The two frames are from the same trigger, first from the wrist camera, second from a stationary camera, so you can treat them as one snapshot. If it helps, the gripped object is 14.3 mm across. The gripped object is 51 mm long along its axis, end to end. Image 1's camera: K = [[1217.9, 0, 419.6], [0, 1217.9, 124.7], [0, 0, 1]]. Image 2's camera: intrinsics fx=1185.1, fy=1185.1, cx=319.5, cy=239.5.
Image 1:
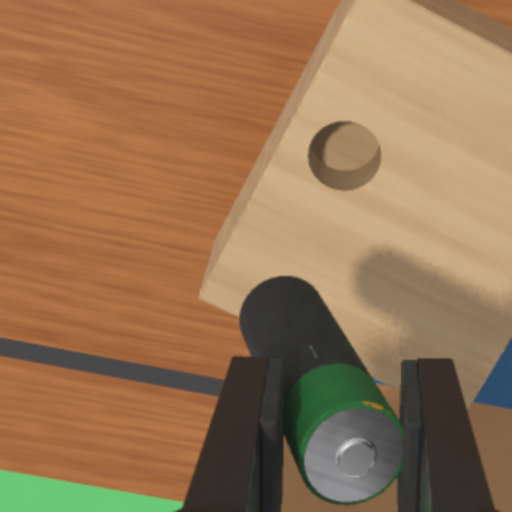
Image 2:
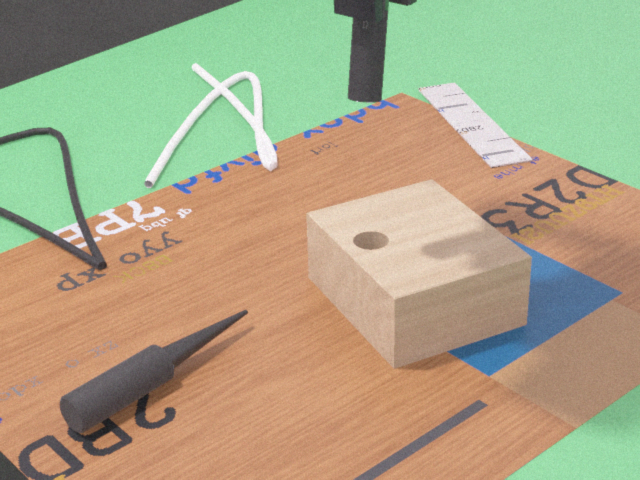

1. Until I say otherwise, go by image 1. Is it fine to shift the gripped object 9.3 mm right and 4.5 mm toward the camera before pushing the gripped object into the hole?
Not yet. Tilt the gripped object's rear end 14° left and 5° away from the camera, pivoting on its tip. Then make that move, and push it straight in.
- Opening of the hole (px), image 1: (344, 156)
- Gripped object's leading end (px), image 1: (281, 315)
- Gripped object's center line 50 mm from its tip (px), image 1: (354, 455)
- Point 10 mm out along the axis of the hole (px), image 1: (344, 170)
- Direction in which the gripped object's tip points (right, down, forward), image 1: [-0.29, -0.21, 0.93]
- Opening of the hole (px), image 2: (370, 240)
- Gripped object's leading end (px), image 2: (364, 99)
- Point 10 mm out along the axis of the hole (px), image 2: (370, 221)
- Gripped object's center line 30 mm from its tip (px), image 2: (369, 27)
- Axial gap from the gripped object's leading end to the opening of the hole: 73.9 mm
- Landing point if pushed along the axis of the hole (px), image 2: (365, 252)
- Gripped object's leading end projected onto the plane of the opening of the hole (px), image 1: (301, 171)
